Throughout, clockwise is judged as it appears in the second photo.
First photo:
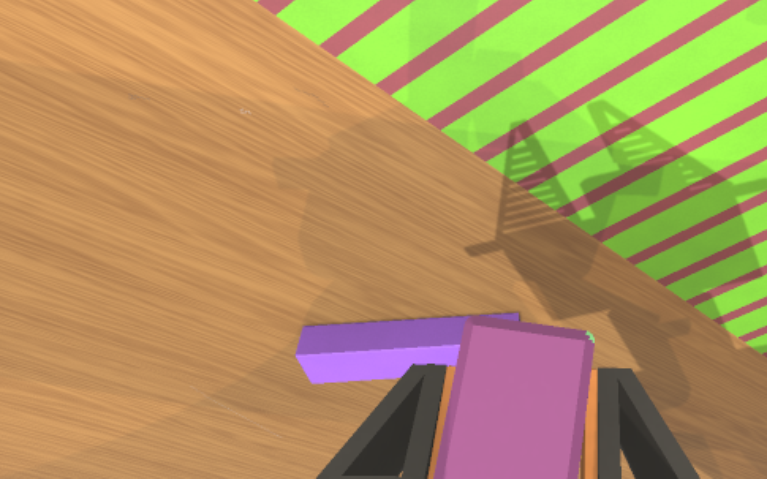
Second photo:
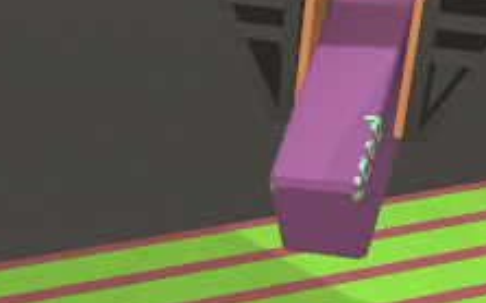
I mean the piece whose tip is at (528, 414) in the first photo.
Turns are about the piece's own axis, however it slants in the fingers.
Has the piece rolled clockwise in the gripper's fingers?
No

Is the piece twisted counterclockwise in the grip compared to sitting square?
Yes
